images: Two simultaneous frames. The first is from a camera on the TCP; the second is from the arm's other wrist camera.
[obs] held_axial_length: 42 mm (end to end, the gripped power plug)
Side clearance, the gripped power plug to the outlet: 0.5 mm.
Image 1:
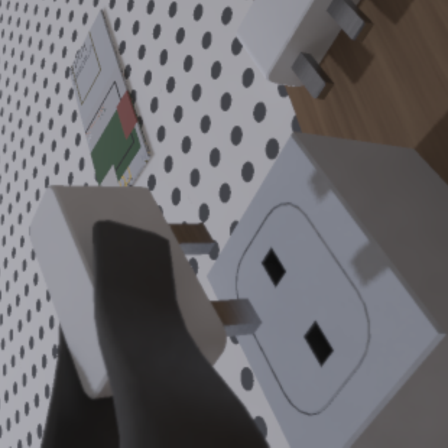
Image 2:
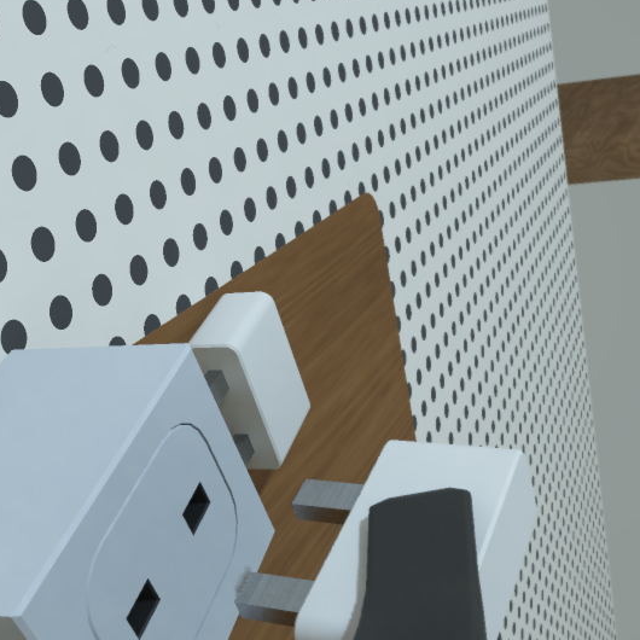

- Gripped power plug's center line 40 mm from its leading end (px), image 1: (74, 283)
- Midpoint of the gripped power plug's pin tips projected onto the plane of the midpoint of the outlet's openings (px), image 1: (288, 278)
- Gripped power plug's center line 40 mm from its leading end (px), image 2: (489, 572)
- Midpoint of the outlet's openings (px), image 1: (294, 303)
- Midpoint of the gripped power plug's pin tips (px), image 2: (273, 544)
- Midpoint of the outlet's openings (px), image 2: (171, 556)
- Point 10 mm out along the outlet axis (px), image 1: (259, 302)
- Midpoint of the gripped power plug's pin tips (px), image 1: (228, 275)
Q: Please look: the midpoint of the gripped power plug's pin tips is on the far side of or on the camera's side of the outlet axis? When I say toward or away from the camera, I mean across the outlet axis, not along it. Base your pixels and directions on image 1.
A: Far side
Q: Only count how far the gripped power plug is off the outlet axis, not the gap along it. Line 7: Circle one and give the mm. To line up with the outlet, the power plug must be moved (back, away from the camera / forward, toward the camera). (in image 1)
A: Forward, toward the camera, 1.8 mm
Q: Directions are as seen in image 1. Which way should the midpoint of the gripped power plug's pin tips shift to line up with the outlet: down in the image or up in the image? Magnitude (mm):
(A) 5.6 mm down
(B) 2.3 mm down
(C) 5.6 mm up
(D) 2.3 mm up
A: A
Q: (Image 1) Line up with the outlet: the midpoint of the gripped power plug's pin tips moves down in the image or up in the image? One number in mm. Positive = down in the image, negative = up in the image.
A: 5.6
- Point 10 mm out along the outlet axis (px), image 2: (221, 558)
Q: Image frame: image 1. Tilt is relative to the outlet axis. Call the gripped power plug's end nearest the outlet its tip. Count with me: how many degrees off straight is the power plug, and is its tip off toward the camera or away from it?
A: 4 degrees, away from the camera.
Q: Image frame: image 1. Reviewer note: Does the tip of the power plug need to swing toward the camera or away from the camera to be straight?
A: The tip needs to swing 4° toward the camera.
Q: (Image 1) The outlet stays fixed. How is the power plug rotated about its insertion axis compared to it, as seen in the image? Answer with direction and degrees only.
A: clockwise 2 degrees
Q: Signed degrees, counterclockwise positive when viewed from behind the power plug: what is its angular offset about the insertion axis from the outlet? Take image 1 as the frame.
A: -2
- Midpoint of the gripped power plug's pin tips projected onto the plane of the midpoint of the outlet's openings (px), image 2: (189, 540)
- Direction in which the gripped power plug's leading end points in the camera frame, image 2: [-0.91, 0.00, 0.41]
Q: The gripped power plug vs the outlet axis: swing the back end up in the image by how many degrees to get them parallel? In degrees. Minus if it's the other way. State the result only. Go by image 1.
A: 4
